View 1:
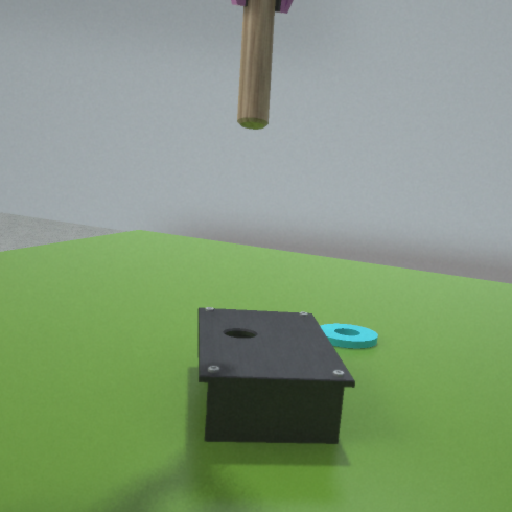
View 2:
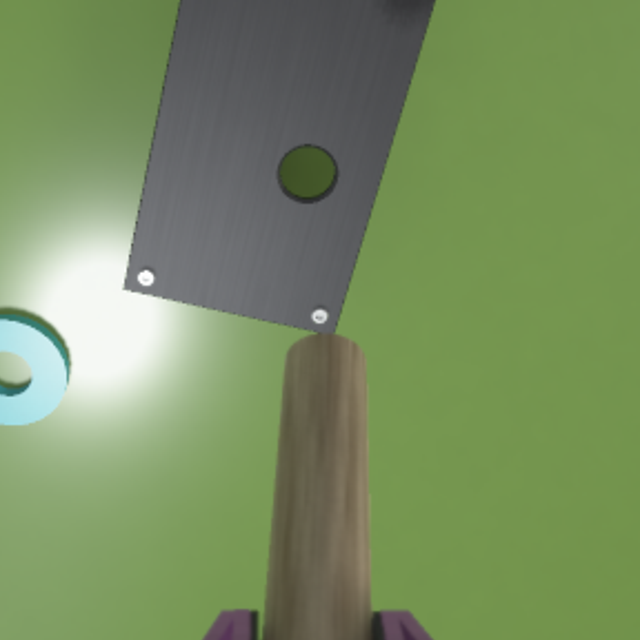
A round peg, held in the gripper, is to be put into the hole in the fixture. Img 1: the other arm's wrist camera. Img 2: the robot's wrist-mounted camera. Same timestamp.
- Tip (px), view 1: (252, 125)
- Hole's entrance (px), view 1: (240, 333)
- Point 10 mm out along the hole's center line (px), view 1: (241, 311)
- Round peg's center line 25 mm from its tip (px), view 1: (255, 66)
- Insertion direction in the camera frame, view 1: [-0.09, 0.97, 0.24]
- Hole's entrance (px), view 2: (307, 174)
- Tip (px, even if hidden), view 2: (325, 357)
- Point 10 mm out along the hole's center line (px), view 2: (309, 186)
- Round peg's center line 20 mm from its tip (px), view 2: (322, 451)
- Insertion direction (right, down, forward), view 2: [0.02, -0.39, 0.92]
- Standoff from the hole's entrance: 89.1 mm
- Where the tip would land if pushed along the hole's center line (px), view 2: (305, 192)
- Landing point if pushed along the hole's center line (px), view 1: (238, 330)
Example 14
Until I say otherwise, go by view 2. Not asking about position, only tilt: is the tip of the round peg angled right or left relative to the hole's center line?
Right
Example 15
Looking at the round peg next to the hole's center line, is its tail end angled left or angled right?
Left
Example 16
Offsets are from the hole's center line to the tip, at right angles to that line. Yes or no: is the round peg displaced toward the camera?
No
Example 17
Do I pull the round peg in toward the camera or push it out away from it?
Pull it in toward the camera, 4.5 mm.
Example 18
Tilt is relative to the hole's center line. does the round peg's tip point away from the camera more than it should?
no
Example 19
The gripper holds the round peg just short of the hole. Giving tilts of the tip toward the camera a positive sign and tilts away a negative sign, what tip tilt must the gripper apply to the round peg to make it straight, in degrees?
-14°
